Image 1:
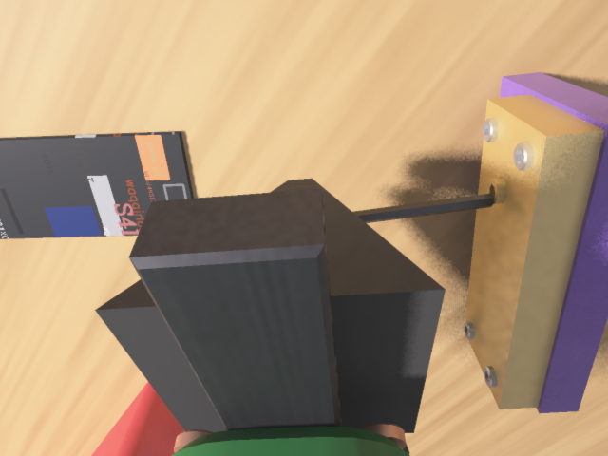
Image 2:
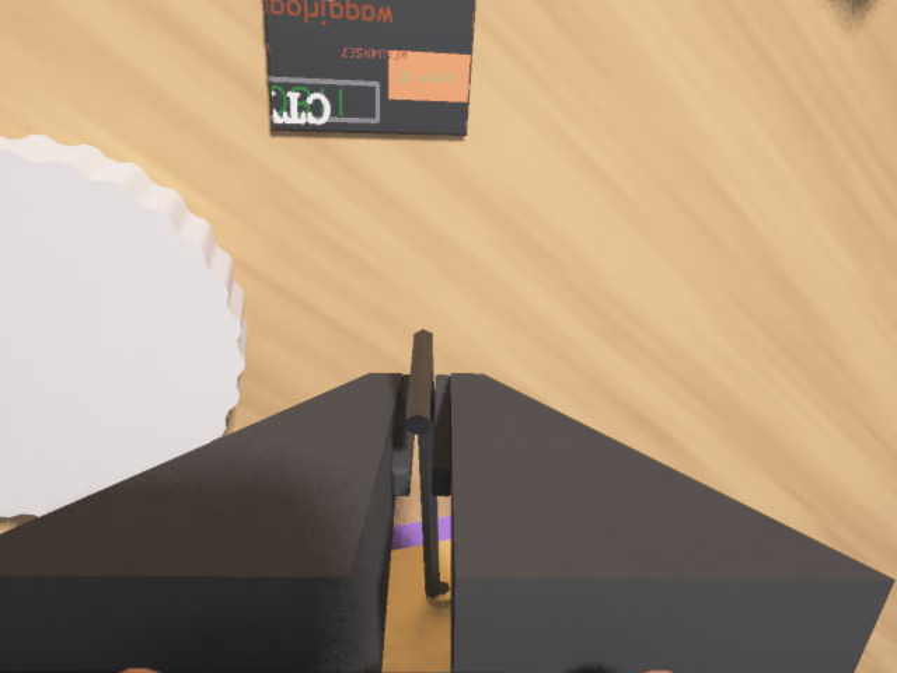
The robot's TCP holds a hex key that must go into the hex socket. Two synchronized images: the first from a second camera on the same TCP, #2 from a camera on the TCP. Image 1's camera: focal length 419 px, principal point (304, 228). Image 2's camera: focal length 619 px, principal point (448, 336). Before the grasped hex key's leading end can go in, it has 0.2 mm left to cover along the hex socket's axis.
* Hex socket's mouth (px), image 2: (441, 587)

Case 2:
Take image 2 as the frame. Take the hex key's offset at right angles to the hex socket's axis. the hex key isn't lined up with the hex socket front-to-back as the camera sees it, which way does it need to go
back, away from the camera

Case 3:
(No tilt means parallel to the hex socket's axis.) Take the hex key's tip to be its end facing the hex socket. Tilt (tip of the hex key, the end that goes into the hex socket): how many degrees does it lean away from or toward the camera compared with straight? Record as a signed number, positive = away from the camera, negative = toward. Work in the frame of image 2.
3°

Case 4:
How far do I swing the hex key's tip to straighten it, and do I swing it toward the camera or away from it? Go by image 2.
3°, toward the camera
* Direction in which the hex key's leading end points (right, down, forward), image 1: [0.99, -0.13, -0.03]
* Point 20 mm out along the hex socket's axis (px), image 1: (399, 199)

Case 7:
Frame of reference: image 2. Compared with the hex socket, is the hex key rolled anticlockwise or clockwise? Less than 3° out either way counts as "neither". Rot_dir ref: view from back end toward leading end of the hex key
Clockwise

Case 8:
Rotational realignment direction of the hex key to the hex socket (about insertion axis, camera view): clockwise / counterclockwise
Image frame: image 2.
counterclockwise
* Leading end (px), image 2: (432, 591)
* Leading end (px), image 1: (491, 200)
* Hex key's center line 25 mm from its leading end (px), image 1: (377, 215)
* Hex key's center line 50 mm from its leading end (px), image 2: (423, 356)
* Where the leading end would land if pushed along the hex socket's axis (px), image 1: (492, 200)
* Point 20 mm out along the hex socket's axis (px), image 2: (439, 502)
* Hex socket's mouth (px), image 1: (492, 191)
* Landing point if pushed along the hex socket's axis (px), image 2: (432, 592)

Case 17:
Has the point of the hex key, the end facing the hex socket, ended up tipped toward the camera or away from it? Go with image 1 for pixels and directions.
Away from it

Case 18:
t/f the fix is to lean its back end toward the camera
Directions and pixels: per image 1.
false

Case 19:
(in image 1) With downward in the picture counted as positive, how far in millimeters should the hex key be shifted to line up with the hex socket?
-2 mm
